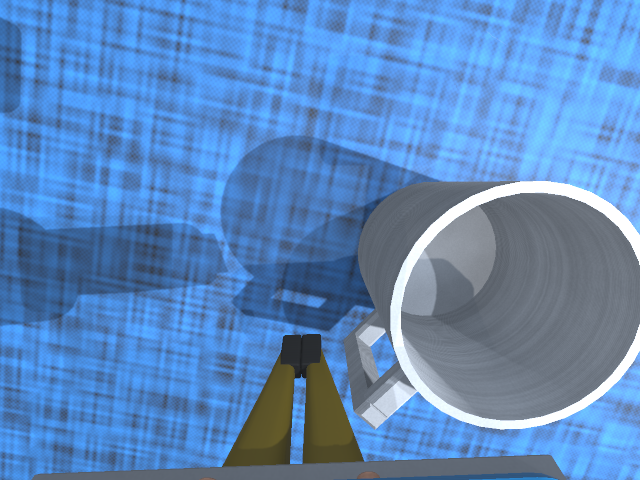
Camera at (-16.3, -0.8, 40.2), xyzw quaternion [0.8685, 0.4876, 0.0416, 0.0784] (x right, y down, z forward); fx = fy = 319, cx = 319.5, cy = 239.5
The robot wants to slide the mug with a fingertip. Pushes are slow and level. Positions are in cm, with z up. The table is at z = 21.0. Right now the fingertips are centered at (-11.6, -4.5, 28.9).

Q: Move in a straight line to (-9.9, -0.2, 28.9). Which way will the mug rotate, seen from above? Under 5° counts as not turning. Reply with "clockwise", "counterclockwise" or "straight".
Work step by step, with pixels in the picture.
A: The push goes from (302, 340) to (424, 320).
In the picture, it goes mostly right.
The center of mass is at (445, 278). Projected to the push's height, it's at (486, 309).
The push's line passes through the center of mass.
Pushing right, through the center of mass, slides it with almost no turn.
Answer: straight
